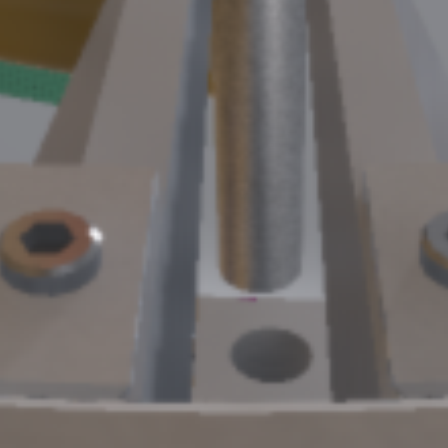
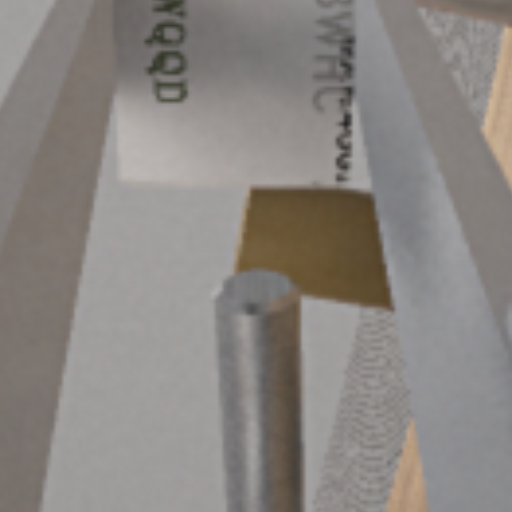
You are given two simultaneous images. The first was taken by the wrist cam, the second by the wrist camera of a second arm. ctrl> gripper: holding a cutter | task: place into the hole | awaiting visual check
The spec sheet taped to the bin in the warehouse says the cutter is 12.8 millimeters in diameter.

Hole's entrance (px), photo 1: (271, 354)
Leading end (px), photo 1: (260, 271)
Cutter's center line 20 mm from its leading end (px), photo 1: (259, 168)
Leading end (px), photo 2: (256, 285)
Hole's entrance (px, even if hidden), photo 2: (238, 155)
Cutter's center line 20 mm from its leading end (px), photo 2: (261, 400)
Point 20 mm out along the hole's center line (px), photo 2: (238, 280)
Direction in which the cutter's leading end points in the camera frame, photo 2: [-0.04, -0.97, -0.22]
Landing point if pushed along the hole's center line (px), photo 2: (257, 161)
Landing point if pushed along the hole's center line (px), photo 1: (255, 362)

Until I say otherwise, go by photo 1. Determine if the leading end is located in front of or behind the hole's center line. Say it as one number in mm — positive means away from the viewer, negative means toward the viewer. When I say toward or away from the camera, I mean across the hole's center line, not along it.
-2.1

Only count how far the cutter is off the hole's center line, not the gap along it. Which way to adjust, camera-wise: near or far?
Far.

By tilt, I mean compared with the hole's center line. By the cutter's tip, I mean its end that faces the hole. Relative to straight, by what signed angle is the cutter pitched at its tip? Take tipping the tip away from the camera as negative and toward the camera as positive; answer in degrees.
-2°

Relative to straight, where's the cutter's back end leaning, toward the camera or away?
It's leaning toward the camera.

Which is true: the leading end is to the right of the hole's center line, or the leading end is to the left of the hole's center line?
Left

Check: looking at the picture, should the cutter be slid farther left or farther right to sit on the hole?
Farther right
